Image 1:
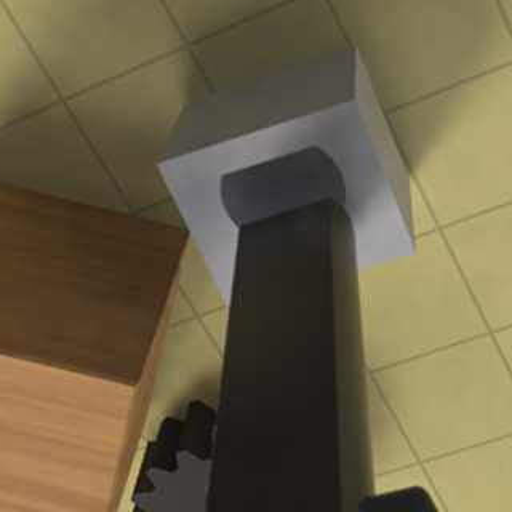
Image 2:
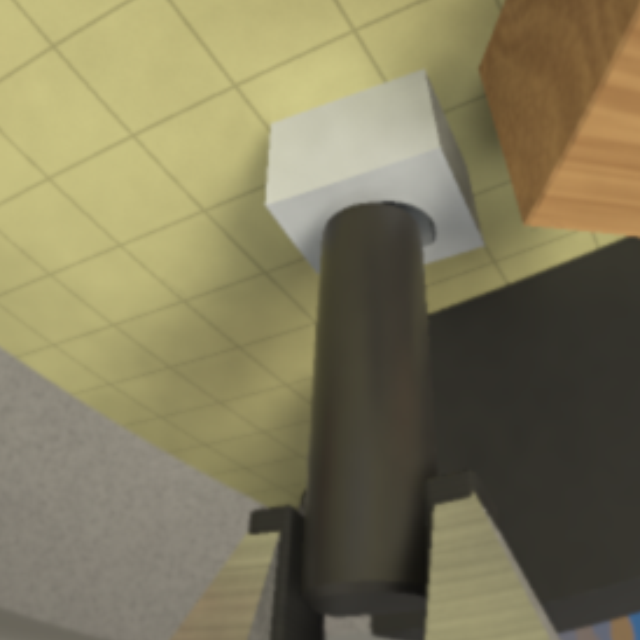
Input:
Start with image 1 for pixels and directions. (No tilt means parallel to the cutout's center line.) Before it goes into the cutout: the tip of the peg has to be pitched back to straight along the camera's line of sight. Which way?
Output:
Away from the lens
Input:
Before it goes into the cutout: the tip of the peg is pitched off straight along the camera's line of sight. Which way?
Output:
Toward the lens
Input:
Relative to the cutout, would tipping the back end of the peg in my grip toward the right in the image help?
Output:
No
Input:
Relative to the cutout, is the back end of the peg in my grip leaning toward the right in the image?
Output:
Yes
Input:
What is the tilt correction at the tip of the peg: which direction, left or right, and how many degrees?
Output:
Right, 4°
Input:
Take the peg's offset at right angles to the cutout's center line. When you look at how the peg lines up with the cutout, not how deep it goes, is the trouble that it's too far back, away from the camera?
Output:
Yes
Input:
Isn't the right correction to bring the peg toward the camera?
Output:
Yes
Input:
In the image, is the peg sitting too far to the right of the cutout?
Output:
Yes
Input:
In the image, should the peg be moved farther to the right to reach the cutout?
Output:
No
